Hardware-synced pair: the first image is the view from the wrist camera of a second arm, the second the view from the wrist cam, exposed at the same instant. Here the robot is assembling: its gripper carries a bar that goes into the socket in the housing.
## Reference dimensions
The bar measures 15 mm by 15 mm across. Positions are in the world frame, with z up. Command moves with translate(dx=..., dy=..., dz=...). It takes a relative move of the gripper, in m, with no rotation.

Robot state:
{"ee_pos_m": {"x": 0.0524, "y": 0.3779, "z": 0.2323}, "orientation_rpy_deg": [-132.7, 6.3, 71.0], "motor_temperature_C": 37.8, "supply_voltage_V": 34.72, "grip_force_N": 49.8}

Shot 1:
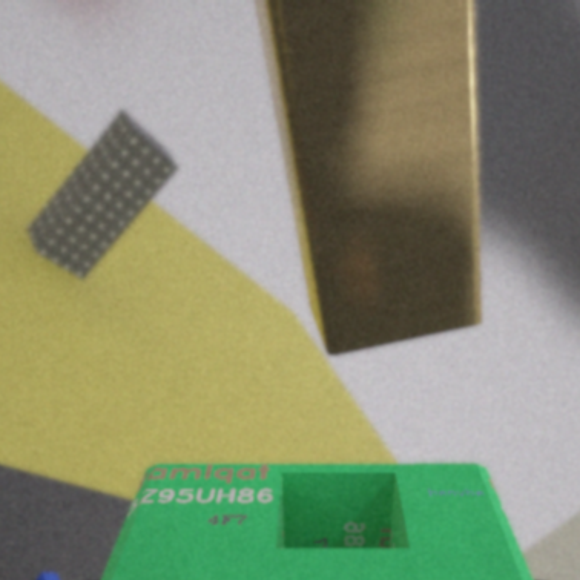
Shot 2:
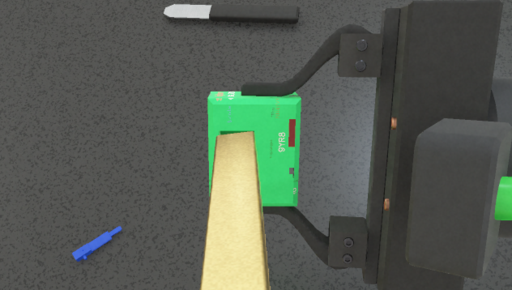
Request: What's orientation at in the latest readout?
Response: [-132.7, 6.3, 71.0]
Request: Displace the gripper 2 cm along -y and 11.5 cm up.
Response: translate(dx=0.0000, dy=-0.0200, dz=0.1150)
